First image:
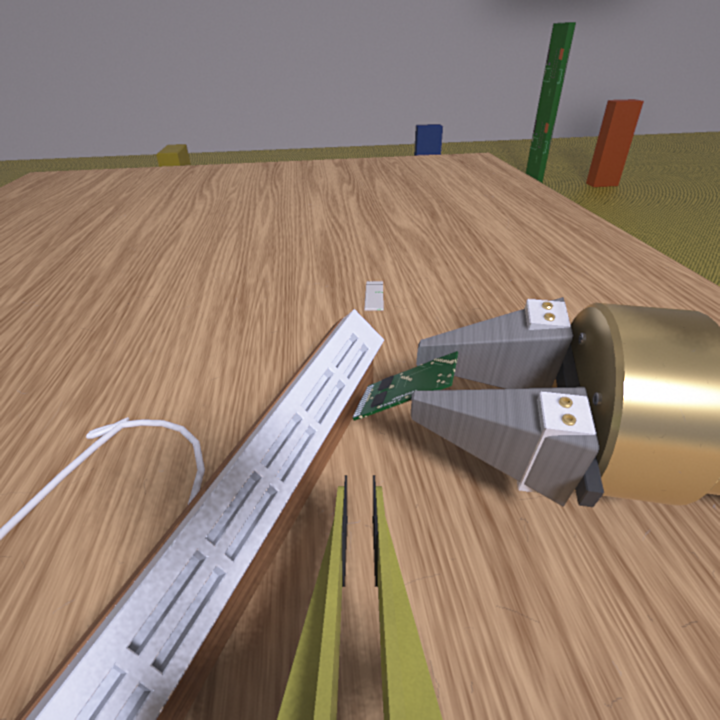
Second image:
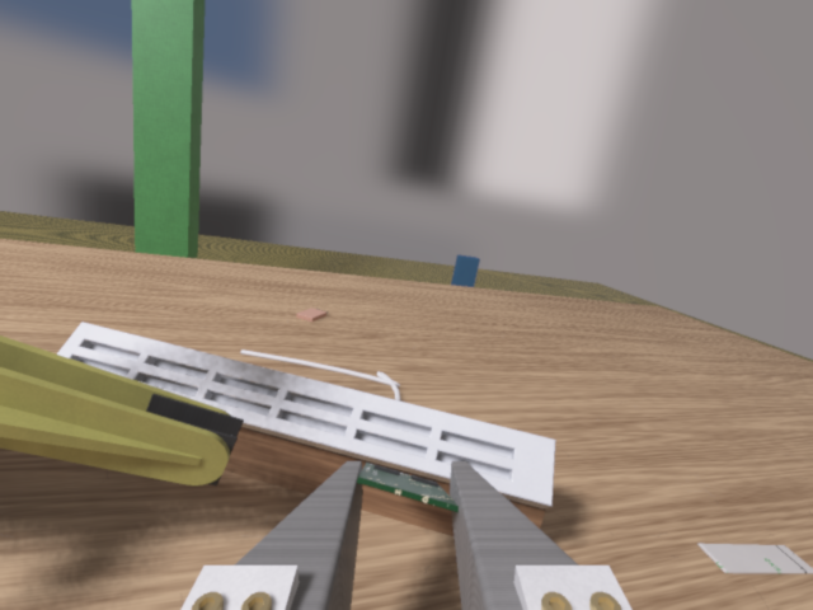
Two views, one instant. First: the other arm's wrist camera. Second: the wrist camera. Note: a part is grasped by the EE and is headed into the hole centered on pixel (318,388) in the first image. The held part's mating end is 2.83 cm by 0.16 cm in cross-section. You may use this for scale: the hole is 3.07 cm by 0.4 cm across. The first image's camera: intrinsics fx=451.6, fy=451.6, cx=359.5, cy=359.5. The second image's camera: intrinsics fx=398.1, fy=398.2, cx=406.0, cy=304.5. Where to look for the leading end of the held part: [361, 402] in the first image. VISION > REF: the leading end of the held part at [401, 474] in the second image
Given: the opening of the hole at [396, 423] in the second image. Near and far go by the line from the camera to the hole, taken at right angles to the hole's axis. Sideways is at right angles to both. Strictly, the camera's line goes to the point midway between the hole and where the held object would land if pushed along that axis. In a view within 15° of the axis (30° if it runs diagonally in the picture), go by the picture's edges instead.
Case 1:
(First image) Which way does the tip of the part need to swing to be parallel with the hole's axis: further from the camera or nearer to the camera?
Further

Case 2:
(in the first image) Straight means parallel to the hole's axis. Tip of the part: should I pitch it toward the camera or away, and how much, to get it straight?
Away, 10°

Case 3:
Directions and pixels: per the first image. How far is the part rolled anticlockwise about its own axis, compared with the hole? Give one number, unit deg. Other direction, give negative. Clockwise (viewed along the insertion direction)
-1

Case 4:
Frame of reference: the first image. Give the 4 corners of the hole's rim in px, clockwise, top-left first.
[328, 367], [334, 373], [307, 411], [301, 405]

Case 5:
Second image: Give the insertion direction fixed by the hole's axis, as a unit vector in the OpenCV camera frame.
[0.00, 0.52, 0.85]

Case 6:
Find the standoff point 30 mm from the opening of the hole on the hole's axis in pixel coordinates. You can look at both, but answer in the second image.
[394, 400]

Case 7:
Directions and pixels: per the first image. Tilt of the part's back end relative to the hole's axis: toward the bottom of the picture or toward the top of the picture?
Down

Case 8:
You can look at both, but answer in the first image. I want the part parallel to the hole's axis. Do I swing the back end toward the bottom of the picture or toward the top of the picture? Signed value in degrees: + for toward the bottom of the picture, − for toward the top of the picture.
-10

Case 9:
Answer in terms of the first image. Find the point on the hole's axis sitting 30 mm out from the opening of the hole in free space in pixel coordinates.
[358, 359]

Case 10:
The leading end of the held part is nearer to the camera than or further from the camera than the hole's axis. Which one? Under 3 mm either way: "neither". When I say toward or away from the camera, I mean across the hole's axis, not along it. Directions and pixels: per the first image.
Further

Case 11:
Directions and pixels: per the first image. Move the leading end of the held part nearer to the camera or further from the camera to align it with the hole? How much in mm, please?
13.0 mm nearer

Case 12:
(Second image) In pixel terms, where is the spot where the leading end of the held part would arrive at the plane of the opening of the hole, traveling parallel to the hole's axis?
[401, 477]

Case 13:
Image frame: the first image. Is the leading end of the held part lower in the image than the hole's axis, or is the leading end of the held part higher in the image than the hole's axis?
Lower

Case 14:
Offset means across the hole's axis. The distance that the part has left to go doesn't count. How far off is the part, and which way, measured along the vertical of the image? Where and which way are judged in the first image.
17.1 mm toward the bottom

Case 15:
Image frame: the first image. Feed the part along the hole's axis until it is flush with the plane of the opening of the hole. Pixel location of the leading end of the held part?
[353, 407]

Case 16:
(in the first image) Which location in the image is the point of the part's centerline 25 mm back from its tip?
[404, 386]

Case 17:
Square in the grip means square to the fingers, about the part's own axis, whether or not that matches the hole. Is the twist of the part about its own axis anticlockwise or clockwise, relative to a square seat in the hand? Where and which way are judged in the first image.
Clockwise

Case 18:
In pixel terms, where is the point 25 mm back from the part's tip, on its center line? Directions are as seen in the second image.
[404, 482]
